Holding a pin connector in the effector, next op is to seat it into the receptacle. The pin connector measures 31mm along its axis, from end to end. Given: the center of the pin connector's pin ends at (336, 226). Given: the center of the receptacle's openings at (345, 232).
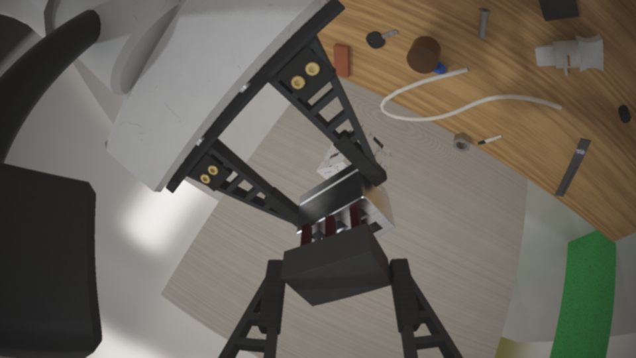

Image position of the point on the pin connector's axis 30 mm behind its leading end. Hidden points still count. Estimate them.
(337, 280)
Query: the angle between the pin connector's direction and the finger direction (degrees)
0 degrees
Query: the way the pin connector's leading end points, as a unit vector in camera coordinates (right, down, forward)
[0.01, -0.59, 0.81]
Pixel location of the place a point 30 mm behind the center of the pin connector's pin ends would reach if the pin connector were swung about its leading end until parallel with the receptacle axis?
(338, 283)
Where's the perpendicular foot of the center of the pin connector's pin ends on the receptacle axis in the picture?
(346, 233)
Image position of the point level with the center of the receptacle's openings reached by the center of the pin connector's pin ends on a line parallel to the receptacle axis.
(336, 224)
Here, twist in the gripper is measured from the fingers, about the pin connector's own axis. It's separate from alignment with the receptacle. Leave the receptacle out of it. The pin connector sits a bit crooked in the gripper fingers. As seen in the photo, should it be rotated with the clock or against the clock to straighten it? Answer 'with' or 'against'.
with
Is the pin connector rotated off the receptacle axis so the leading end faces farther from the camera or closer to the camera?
Farther
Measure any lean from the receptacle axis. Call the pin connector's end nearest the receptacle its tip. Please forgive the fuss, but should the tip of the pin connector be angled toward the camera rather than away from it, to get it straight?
Yes
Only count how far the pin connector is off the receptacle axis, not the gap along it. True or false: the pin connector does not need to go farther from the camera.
False
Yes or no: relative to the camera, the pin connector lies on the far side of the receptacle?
No
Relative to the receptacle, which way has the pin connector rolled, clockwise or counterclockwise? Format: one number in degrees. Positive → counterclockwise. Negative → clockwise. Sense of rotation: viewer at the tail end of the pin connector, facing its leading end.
-12
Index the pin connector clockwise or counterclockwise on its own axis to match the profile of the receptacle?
Counterclockwise
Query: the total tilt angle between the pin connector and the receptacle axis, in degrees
4 degrees
